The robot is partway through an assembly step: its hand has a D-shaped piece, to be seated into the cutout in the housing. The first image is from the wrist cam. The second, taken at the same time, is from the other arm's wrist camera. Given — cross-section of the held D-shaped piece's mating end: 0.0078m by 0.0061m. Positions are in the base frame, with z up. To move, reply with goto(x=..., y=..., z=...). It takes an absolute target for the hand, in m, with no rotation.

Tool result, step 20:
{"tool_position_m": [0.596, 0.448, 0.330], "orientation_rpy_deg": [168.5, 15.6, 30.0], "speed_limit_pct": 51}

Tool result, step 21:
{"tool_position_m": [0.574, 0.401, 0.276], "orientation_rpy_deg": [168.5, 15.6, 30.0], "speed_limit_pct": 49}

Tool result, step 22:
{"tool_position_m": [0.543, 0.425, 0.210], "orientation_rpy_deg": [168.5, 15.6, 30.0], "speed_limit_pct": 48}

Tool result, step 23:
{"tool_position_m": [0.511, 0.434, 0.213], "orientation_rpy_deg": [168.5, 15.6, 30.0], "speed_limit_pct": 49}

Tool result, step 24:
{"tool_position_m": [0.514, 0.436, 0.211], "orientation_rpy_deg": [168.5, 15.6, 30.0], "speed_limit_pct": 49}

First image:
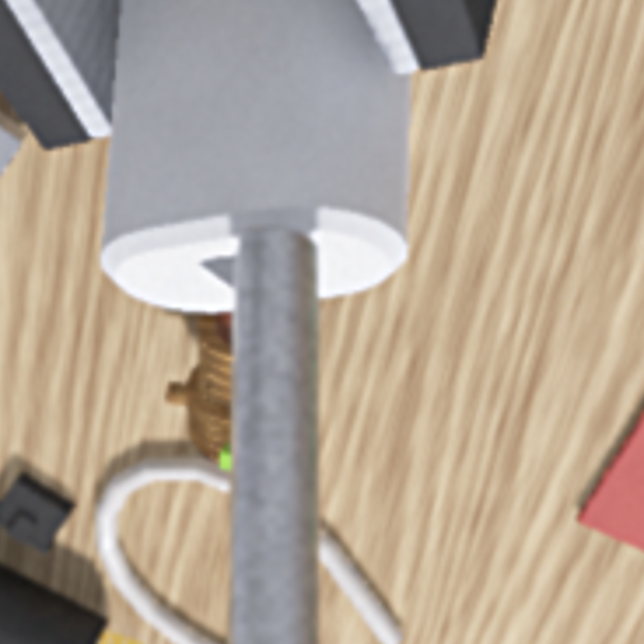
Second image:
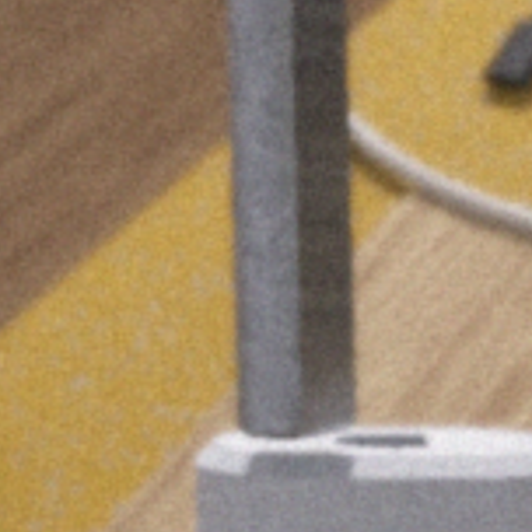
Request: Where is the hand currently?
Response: [0.514, 0.436, 0.211]
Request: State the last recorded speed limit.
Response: 49%
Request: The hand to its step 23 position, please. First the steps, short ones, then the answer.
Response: Now at [0.514, 0.436, 0.211]
Move by [-0.003, -0.002, 0.002]
x: 0.514 - 0.003 = 0.511
y: 0.436 - 0.002 = 0.434
z: 0.211 + 0.002 = 0.213
Answer: goto(x=0.511, y=0.434, z=0.213)
